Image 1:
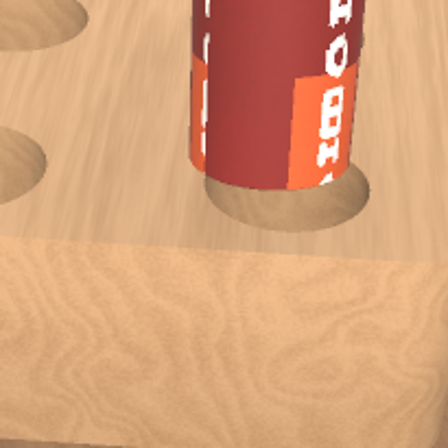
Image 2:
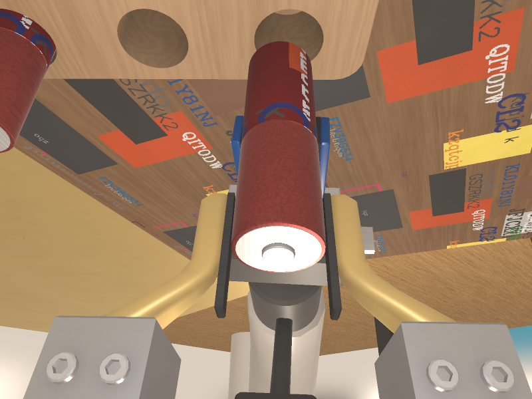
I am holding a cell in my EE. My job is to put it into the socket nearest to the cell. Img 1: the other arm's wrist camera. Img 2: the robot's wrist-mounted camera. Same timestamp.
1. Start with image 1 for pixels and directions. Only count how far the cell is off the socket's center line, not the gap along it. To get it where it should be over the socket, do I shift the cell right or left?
right
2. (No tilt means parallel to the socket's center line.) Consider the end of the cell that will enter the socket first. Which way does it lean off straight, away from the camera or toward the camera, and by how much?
Toward the camera, 8°
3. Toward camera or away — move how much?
5.8 mm away from the camera.
